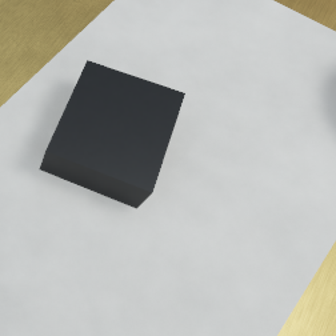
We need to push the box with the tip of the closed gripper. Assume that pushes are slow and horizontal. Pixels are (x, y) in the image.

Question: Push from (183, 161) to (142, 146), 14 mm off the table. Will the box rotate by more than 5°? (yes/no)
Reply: no
